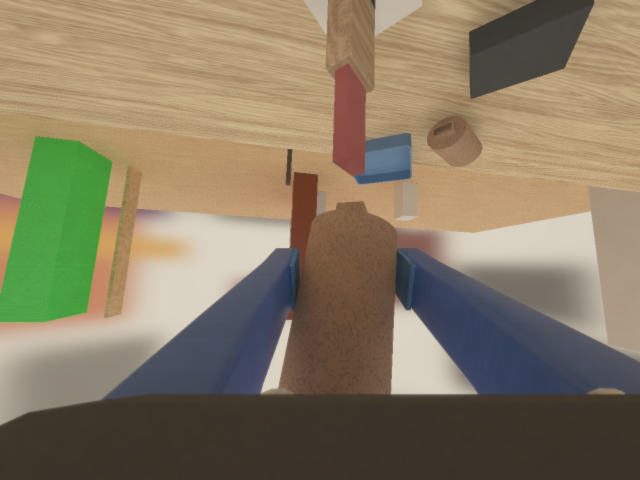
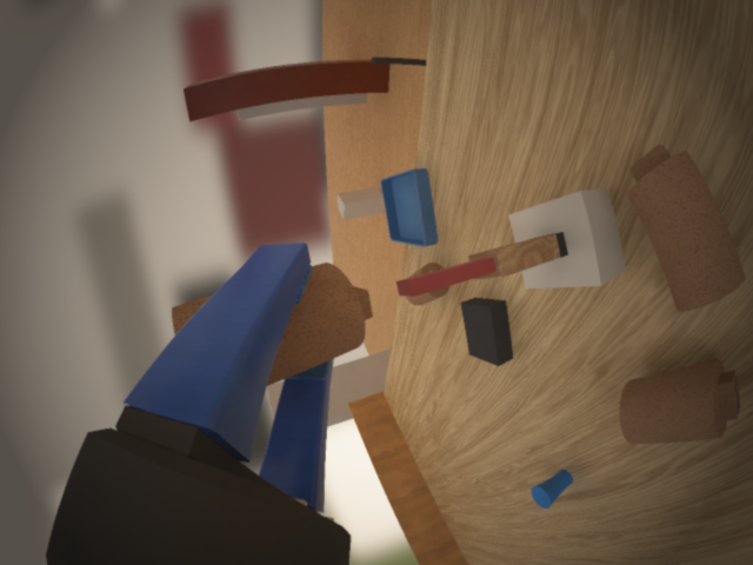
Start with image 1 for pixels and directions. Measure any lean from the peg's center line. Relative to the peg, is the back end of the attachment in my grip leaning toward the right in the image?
No

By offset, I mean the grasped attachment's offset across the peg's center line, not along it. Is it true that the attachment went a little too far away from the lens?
Yes

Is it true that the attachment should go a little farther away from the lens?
No

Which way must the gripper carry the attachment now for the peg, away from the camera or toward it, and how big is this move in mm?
Toward the camera, 7.4 mm.

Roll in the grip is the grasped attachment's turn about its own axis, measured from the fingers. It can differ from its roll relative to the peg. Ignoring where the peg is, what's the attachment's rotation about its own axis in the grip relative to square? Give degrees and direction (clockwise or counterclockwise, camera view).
22° counterclockwise

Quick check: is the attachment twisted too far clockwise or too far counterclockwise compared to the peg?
clockwise

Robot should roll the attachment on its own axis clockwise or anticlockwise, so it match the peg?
anticlockwise

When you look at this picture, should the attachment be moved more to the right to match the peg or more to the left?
left

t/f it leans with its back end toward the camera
true

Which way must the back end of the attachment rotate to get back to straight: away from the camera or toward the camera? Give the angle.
Away from the camera, 15°
